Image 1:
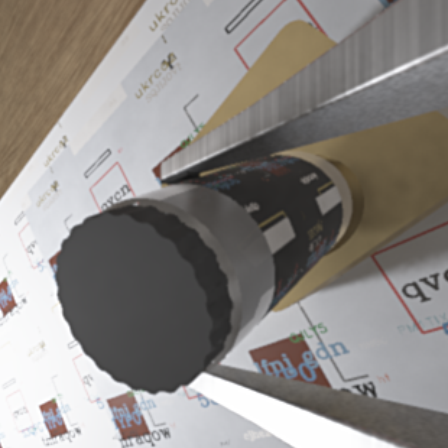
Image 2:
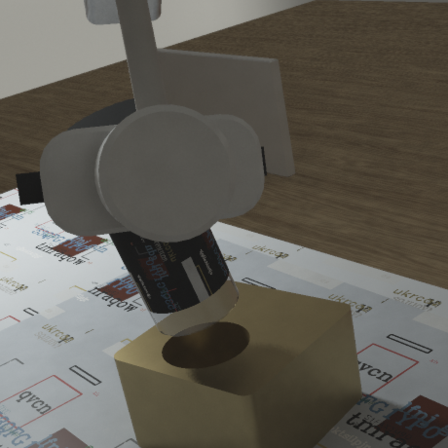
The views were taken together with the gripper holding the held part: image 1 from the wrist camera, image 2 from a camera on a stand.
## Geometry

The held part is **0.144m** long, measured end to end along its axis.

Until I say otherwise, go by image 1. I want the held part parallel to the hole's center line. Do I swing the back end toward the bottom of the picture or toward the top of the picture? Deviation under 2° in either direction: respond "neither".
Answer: Up

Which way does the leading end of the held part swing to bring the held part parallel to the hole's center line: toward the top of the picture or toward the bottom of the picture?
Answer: Down
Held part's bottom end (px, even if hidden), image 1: (285,208)
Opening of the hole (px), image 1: (299,208)
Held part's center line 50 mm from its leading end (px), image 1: (247,231)
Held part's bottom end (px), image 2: (198,311)
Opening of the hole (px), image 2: (205,344)
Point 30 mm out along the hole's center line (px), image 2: (197,306)
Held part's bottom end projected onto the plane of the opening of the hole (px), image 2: (206,344)
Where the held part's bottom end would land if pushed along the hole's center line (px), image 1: (300,208)
